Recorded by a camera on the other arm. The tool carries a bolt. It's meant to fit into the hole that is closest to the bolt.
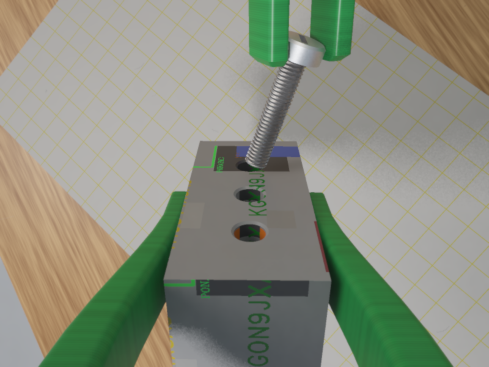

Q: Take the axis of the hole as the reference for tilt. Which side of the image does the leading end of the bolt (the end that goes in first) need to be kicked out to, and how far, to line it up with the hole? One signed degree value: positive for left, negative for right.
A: -17.9°
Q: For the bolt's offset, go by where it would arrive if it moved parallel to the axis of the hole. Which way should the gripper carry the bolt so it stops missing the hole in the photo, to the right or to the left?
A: It should carry it to the left.
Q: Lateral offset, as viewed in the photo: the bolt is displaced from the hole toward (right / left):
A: Right
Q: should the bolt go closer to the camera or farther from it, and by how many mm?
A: farther from the camera, 5.7 mm
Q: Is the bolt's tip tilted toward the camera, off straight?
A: No.
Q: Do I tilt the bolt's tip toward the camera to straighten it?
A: Yes.
